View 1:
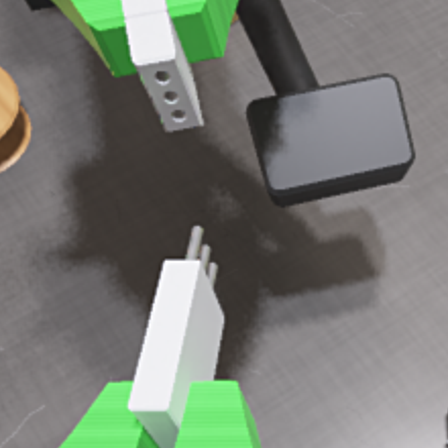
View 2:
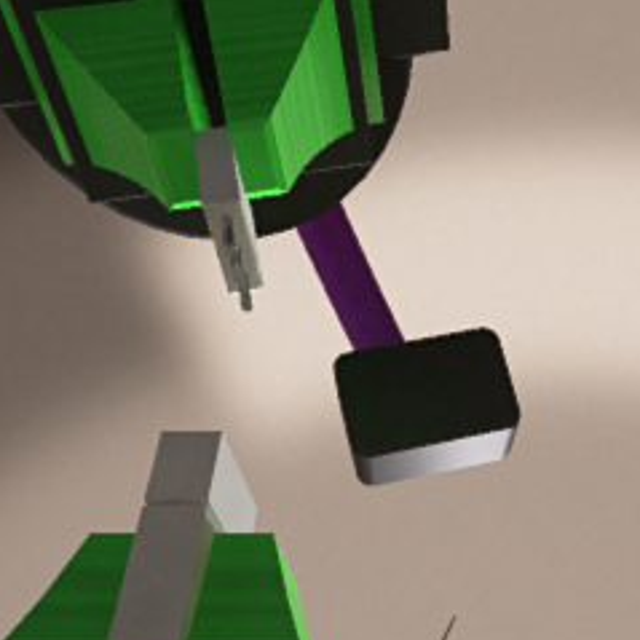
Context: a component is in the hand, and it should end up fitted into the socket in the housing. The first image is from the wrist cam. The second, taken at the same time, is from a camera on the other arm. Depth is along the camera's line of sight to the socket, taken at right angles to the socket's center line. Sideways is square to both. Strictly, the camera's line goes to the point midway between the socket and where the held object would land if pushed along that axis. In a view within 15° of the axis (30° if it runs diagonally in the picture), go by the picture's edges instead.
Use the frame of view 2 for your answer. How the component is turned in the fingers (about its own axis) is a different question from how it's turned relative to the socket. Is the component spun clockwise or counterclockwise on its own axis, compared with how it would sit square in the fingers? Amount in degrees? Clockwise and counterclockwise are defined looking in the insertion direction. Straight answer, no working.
0.0°
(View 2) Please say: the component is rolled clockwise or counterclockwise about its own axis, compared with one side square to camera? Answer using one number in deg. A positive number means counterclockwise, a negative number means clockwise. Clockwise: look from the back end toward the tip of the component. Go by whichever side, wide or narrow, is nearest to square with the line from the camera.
-7.7
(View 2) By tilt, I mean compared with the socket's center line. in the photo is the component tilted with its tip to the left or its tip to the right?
right
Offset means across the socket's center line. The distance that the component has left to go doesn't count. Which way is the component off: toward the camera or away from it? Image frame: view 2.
Toward the camera, 3.2 mm.
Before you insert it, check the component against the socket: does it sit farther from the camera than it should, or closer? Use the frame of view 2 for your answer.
Closer
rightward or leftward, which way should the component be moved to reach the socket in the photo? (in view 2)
rightward
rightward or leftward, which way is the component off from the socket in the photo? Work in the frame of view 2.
leftward
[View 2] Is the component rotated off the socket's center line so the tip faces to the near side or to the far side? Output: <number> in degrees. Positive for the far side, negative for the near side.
-16.3
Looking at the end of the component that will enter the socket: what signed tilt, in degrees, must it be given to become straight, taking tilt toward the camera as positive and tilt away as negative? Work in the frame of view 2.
-16.3°
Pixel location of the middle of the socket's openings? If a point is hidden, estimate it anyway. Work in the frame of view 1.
[170, 97]
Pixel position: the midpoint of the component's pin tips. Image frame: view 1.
[205, 248]
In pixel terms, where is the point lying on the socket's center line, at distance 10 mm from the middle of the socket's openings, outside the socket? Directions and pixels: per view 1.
[181, 149]
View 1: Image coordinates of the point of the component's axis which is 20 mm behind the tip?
[181, 363]
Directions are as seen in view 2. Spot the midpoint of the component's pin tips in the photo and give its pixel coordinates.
[238, 279]
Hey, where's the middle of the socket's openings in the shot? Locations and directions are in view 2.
[212, 469]
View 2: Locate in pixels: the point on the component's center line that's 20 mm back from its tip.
[228, 204]
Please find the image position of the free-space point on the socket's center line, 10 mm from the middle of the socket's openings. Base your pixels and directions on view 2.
[227, 397]
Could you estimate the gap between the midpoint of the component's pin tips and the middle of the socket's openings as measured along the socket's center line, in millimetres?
24.8
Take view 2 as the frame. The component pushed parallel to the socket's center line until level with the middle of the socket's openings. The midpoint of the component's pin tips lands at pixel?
[201, 447]
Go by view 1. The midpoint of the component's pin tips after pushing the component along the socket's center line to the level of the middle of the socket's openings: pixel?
[178, 116]
